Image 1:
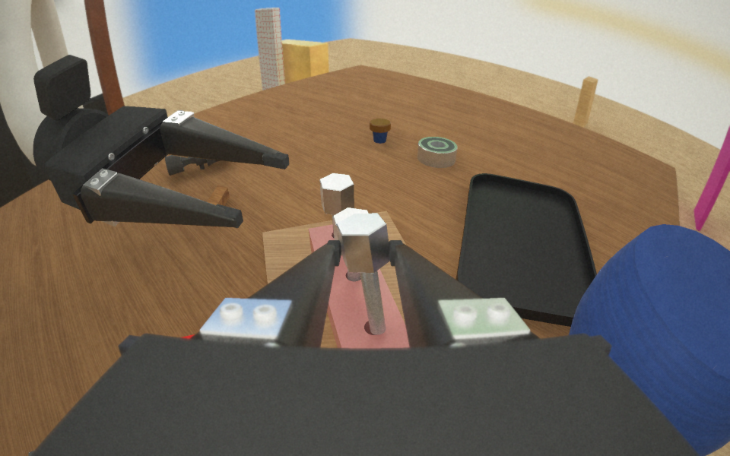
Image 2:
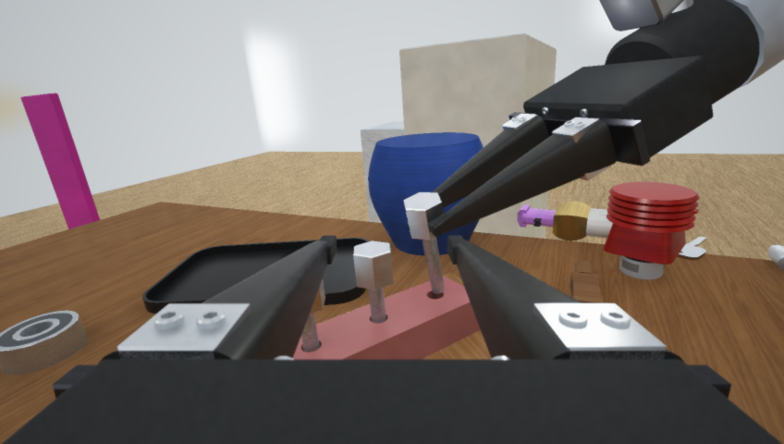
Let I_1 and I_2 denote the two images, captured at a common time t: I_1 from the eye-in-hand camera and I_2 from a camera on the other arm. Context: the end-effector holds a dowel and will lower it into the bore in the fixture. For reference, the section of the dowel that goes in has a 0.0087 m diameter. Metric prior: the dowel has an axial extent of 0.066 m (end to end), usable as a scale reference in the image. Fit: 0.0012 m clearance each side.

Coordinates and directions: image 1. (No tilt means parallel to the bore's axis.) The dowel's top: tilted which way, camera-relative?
Away from the camera.
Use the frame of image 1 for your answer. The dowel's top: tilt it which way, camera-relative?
Toward the camera.
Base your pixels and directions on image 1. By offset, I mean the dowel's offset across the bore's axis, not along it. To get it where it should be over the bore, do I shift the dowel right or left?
left
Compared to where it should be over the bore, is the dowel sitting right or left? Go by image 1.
right
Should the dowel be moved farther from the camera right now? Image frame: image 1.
Yes
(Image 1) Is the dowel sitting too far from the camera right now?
No
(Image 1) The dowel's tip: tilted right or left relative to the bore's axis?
right
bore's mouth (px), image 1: (374, 327)
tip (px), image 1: (378, 329)
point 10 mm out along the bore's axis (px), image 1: (374, 316)
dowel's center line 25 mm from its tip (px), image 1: (372, 294)
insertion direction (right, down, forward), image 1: [0.00, 0.79, 0.62]
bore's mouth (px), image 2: (435, 294)
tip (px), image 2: (438, 289)
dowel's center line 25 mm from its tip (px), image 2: (432, 258)
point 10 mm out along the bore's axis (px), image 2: (434, 280)
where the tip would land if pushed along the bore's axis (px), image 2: (438, 292)
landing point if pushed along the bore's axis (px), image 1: (378, 331)
